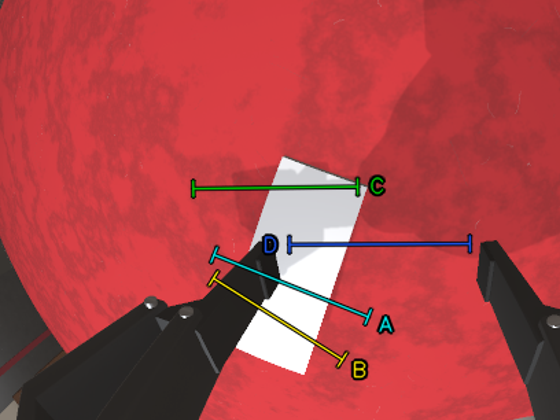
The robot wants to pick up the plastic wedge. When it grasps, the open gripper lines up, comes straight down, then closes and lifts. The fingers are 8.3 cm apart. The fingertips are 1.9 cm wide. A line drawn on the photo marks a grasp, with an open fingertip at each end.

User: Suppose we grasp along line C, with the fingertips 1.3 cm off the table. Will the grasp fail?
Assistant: Yes.
